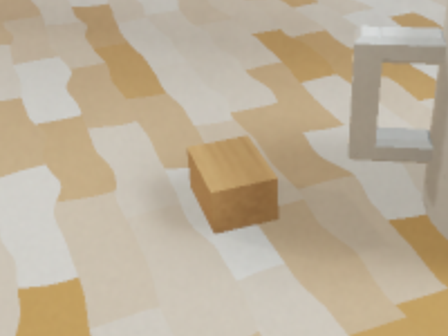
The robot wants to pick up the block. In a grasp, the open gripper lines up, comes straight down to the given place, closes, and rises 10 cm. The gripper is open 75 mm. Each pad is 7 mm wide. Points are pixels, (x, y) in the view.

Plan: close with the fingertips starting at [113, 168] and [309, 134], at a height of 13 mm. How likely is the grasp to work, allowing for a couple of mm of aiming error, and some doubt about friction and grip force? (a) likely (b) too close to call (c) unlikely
a
